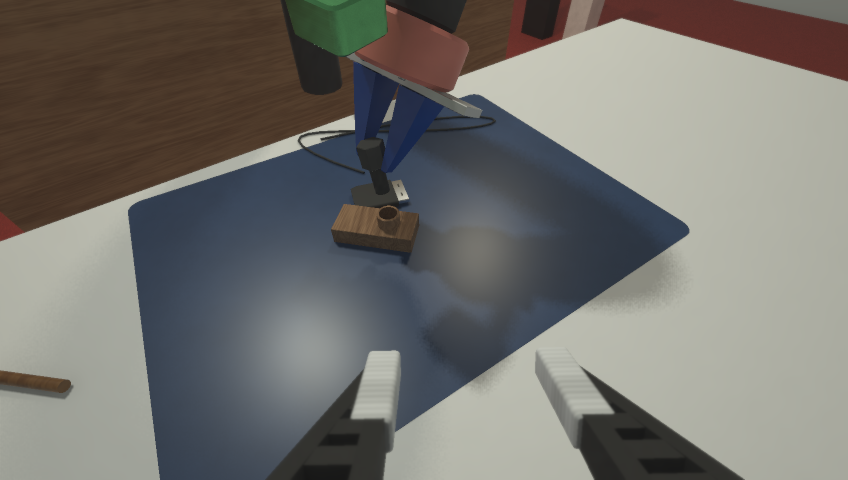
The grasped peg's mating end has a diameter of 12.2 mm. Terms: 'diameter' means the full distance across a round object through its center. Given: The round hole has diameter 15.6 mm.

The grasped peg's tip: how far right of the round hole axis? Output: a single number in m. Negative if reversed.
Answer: -0.0022
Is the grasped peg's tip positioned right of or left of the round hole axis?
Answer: Left
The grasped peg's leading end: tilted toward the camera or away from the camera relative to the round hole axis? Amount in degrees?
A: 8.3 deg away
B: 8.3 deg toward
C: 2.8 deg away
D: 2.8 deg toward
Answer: B
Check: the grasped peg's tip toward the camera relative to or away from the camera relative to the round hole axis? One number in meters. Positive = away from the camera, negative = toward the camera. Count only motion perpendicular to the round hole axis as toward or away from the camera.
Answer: 0.0032
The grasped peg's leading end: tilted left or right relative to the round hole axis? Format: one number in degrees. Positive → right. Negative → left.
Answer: 7.6
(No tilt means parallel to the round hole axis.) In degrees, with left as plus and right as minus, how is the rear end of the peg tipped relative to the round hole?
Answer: +7.6°
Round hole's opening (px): (388,213)
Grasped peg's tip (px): (382,190)
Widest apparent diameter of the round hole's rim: 18 px
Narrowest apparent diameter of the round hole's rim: 12 px
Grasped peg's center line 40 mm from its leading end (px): (370,145)
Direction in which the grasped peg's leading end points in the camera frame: [0.16, 0.75, 0.64]
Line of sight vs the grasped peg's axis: 59.2 deg
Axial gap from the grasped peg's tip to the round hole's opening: 0.0223 m
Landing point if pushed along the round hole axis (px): (385,210)
